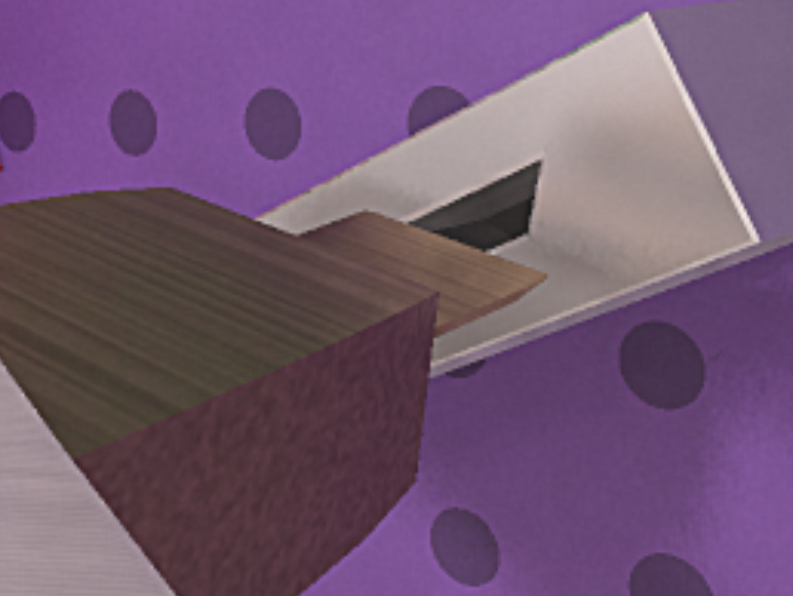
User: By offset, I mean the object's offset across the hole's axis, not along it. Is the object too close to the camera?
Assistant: Yes.
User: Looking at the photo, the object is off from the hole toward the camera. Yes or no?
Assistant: Yes
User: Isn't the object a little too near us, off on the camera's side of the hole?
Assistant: Yes
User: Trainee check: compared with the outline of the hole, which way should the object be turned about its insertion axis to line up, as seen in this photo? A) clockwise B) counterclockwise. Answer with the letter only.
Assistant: B
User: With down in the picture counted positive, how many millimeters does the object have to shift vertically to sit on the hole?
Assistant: -1.8 mm
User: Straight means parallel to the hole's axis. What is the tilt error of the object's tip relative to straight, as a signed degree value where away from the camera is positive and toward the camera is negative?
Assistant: -2°
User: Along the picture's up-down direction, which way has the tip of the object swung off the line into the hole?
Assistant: Upward
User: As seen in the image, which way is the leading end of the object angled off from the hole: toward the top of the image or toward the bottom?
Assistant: top
